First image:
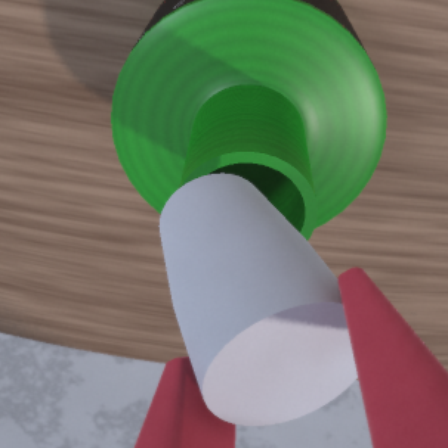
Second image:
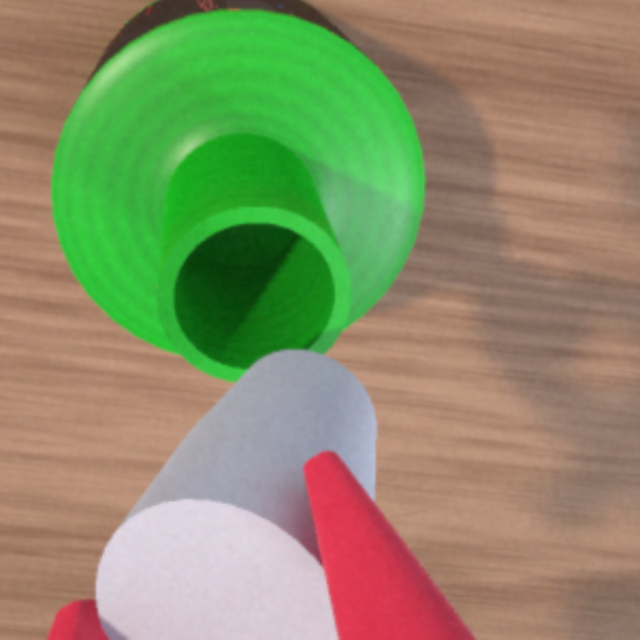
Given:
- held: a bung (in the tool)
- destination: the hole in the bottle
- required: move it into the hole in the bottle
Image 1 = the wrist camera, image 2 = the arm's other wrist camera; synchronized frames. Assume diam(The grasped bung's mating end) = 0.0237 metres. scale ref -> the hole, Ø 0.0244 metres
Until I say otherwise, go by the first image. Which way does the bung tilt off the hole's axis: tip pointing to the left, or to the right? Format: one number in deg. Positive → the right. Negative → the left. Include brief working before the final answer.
Tip at [212, 219]
30 mm back along its center line: [273, 336]
If it were straight, that would be at [200, 333]
The difference has a component of 73.7 px to the right
At about 7.2 px/mm, that's 73.7 / 7.2 = 10.2 mm
Its back end leans asin(10.2 / 30) = 20° that way, so its tip points to the left
Answer: -20
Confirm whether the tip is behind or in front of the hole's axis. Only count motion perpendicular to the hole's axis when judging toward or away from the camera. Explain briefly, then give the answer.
The first image: tip at [212, 219], hole at [246, 214]
The second image: tip at [304, 417], hole at [254, 297]
Let g be the gap along the axis, d the offset away from the first image's camera, and s the offset to the right in the first image
s ≈ -6.4 mm
In the first image it looks 1.1 mm out along the axis: 0.54 g + 0.84 d + 0.04 s = 1.1
In the second image it looks 16.4 mm out along the axis: 0.47 g - 0.86 d - 0.2 s = 16.4
Solving: g = 16.1 mm, d = -8.8 mm
Answer: in front
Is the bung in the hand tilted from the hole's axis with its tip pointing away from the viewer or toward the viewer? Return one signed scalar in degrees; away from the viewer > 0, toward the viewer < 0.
-3
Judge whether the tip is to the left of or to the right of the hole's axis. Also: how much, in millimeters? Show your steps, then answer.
Tip at [212, 219], hole at [246, 214]
Gap along the axis ≈ 16.3 mm
Pushed straight in, it lands at [217, 175]
Its miss has a component of 31.6 px to the left
Scale that way ≈ 4.92 px/mm
Offset = 31.6 / 4.92 = 6.4 mm
Answer: left, 6.4 mm
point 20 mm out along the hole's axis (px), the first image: [245, 272]
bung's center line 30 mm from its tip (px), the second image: [240, 572]
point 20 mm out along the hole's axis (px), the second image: [265, 372]
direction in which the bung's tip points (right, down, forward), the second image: [0.29, -0.18, 0.94]
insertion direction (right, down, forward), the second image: [-0.05, -0.26, 0.96]
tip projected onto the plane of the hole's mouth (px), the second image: [290, 351]
